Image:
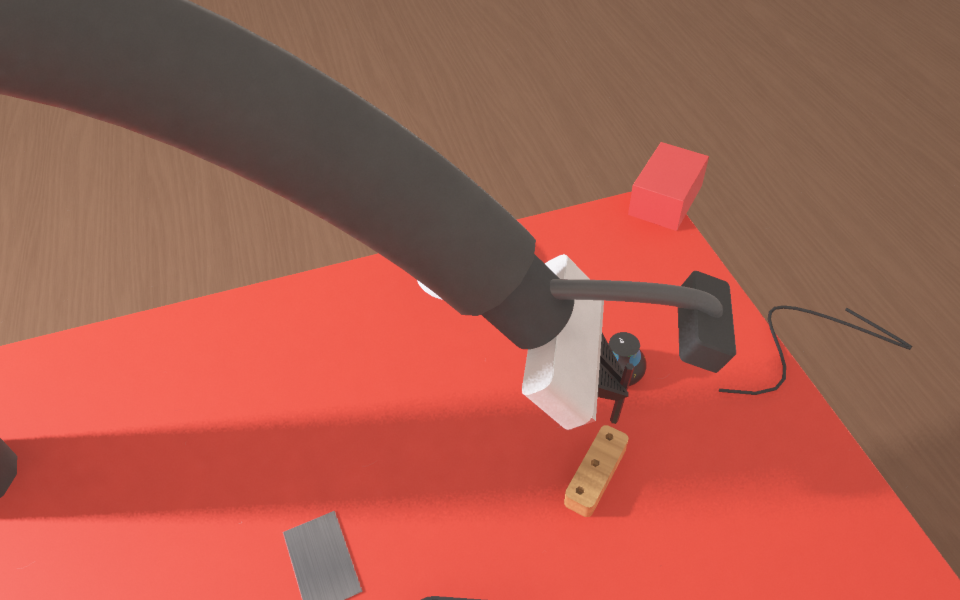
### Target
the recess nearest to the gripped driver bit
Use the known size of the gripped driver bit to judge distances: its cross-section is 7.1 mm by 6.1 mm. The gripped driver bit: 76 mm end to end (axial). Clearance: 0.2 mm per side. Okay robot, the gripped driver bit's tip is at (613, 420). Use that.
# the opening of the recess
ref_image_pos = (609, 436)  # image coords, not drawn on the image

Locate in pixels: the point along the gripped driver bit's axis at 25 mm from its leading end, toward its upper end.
(618, 403)
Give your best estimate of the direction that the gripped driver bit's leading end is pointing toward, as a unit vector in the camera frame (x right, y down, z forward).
[-0.03, 0.67, 0.74]
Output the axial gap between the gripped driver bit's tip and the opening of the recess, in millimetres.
14.6
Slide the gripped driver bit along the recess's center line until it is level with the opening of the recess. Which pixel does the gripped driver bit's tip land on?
(612, 430)
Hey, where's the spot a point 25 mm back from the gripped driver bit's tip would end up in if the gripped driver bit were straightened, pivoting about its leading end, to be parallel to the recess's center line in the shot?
(617, 404)
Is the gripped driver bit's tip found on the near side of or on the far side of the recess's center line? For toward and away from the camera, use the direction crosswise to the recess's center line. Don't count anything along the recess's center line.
Far side
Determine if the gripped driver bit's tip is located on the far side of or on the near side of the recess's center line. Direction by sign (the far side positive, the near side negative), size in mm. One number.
6.8
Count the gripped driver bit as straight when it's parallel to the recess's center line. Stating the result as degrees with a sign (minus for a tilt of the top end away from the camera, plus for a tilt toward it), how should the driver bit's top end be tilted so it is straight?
+2°
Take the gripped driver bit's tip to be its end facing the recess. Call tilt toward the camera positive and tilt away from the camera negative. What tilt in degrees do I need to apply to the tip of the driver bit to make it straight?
-2°
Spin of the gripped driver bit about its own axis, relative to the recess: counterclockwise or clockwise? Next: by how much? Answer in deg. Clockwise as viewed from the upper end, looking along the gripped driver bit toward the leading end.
Unclear from this view: probably between 2° clockwise and 31° counterclockwise. I'd look again from closer, or from another side.
